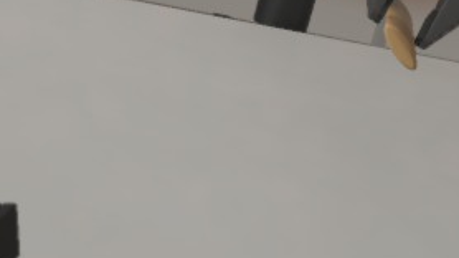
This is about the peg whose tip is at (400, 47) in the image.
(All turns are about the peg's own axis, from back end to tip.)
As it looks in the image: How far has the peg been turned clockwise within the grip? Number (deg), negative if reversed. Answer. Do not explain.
27

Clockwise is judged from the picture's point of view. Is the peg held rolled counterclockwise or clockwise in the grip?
clockwise

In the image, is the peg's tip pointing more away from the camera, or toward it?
toward
